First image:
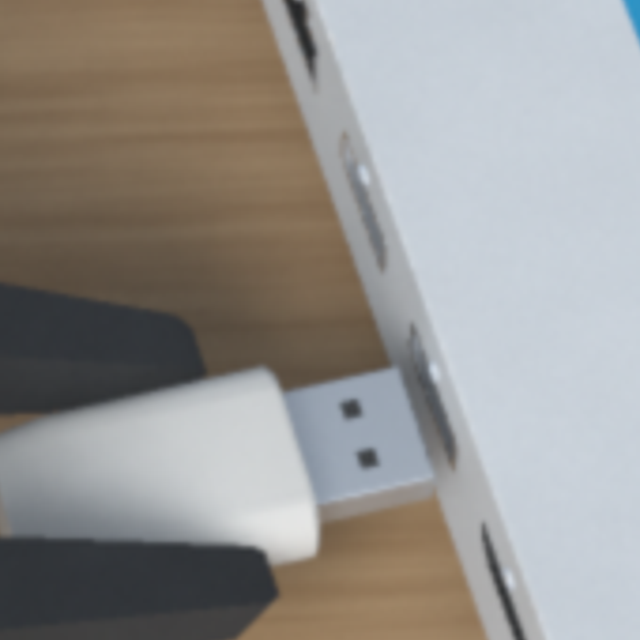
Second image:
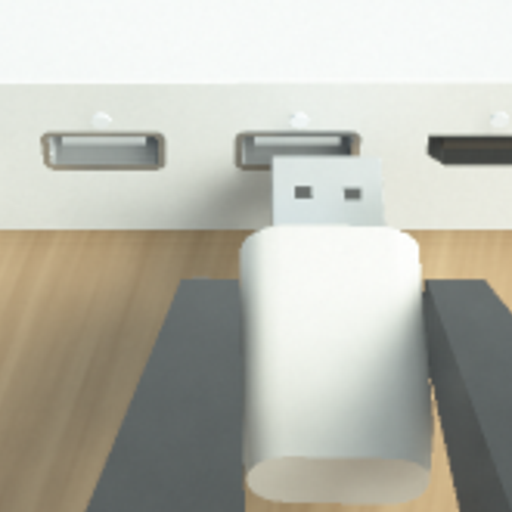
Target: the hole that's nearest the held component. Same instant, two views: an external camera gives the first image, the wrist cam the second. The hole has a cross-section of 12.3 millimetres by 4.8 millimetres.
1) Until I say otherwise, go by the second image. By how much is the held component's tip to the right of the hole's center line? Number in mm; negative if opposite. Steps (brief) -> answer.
Tip at (325, 168), hole at (297, 150)
Gap along the axis ≈ 2.7 mm
Pushed straight in, it lands at (324, 150)
Its miss has a component of 27.3 px to the right
Scale that way ≈ 8.92 px/mm
Offset = 27.3 / 8.92 = 3.1 mm
Answer: +3.1
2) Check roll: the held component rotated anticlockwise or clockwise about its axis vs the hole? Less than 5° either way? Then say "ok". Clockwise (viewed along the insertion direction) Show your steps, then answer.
Across its tip, its midline runs from (271, 168) to (379, 169)
Matched to the hole, that would run from (271, 168) to (379, 169)
So it's rolled about 0°
Answer: ok
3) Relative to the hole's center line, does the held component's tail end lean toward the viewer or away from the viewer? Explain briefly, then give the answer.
If it were straight, the held component would be seen about 49° from end-on
It's seen about 47° from end-on
Its tail end leans 49 - 47 = 2° toward the viewer, so its tip points away from the viewer
Answer: toward
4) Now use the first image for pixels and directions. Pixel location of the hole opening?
(433, 396)
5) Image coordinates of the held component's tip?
(415, 431)
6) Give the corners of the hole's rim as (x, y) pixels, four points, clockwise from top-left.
(414, 328), (454, 441), (452, 465), (412, 352)
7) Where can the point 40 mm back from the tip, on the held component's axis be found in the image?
(4, 525)
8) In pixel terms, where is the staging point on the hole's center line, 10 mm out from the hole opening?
(332, 422)
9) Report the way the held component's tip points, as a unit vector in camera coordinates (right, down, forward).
[0.97, -0.19, 0.16]
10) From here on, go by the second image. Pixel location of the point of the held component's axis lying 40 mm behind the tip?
(337, 480)
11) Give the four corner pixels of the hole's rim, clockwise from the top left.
(242, 136), (353, 136), (350, 164), (242, 164)
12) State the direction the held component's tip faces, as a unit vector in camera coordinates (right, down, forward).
[0.04, -0.75, 0.65]
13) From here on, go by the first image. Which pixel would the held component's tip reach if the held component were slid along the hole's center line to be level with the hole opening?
(443, 424)
